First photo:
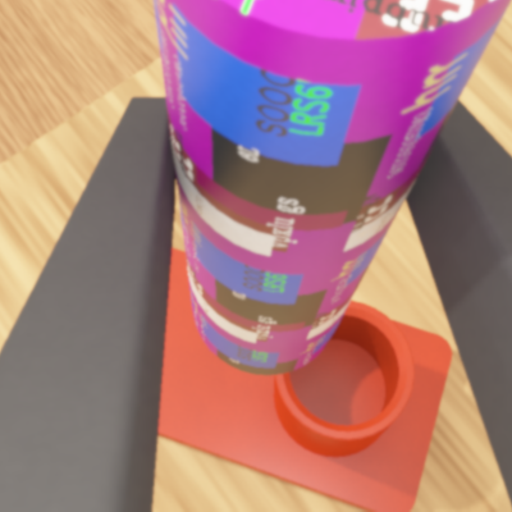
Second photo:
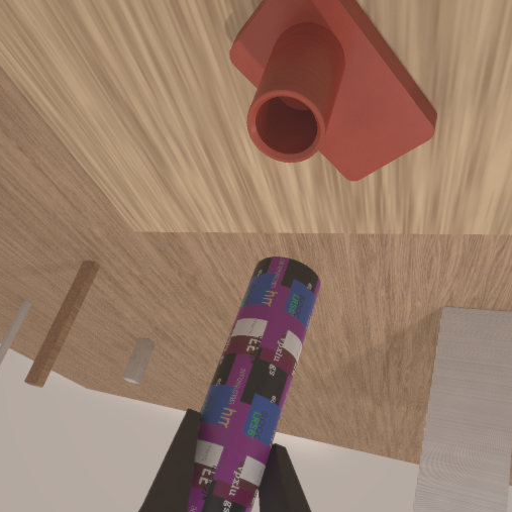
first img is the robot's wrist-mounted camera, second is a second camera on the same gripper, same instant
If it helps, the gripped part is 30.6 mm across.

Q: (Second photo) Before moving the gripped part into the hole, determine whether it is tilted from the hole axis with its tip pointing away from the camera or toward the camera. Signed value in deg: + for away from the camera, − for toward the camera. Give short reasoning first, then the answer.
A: If it were straight, the gripped part would be seen about 59° from end-on
It's seen about 57° from end-on
Its back end leans 59 - 57 = 2° toward the camera, so its tip points away from the camera
Answer: 2

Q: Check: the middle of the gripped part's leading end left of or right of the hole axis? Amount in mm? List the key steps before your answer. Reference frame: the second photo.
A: Tip at (287, 279), hole at (284, 130)
Gap along the axis ≈ 78.7 mm
Pushed straight in, it lands at (325, 149)
Its miss has a component of 44.5 px right
Scale that way ≈ 1.98 px/mm
Offset = 44.5 / 1.98 = 22.5 mm
Answer: right, 22.5 mm

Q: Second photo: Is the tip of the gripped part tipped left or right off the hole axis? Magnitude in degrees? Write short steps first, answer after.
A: Tip at (287, 279)
50 mm back along its center line: (252, 379)
If it were straight, that would be at (256, 381)
The difference has a component of 5.0 px left
At about 2.45 px/mm, that's 5.0 / 2.45 = 2.0 mm
Its back end leans asin(2.0 / 50) = 2° that way, so its tip points right
Answer: right, 2 deg

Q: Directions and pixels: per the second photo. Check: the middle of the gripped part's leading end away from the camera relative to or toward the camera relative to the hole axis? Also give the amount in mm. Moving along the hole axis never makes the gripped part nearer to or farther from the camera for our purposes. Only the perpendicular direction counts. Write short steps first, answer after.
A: Tip at (287, 279), hole at (284, 130)
Gap along the axis ≈ 78.7 mm
Pushed straight in, it lands at (325, 149)
Its miss has a component of 5.4 px away from the camera
Scale that way ≈ 1.72 px/mm
Offset = 5.4 / 1.72 = 3.1 mm
Answer: away, 3.1 mm
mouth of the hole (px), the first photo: (344, 367)
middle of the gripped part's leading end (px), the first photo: (265, 301)
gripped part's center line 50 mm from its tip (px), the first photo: (280, 223)
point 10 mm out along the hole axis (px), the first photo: (347, 360)
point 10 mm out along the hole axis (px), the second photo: (279, 144)
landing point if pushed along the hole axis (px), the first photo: (266, 372)

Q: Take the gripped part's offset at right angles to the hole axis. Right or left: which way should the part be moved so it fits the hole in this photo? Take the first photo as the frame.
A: right

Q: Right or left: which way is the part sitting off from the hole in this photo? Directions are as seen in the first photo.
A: left
